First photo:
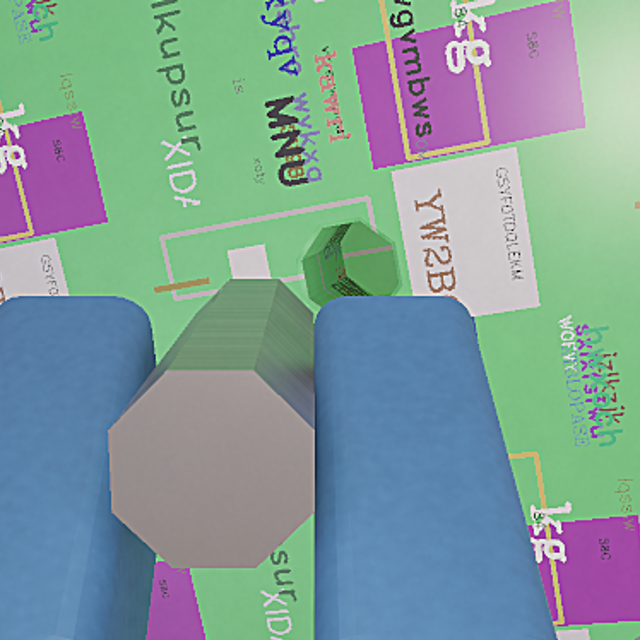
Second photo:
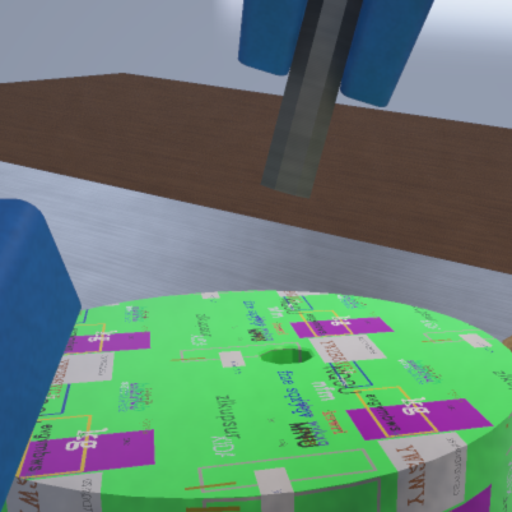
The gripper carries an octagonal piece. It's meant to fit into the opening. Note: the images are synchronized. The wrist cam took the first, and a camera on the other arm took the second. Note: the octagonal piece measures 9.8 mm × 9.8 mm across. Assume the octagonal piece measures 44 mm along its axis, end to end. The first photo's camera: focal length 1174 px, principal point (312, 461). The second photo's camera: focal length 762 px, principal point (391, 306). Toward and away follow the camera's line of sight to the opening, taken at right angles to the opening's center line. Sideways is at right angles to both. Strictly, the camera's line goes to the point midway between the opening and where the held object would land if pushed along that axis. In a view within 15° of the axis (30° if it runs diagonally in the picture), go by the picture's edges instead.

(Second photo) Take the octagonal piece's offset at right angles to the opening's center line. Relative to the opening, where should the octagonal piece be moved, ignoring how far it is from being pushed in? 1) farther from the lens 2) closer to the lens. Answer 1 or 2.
1
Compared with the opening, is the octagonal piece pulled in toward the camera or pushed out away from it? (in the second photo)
Pulled in
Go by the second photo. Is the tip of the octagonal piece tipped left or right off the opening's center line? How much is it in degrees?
15° left
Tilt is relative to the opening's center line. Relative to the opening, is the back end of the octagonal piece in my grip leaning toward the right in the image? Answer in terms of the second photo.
Yes
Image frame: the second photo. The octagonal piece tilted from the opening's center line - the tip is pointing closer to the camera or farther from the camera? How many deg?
2° closer
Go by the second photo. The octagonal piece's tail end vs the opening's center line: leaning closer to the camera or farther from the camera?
farther
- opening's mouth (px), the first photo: (348, 272)
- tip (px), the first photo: (255, 337)
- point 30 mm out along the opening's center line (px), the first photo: (267, 319)
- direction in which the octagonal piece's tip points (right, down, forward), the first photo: [0.00, -0.25, 0.97]
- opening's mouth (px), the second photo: (286, 354)
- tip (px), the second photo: (285, 190)
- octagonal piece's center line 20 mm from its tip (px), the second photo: (311, 89)
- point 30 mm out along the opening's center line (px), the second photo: (284, 211)
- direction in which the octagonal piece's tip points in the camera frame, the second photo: [-0.28, 0.94, 0.18]
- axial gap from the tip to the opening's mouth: 34.2 mm
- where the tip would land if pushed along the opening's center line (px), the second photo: (287, 355)
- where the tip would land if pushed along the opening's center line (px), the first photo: (350, 279)
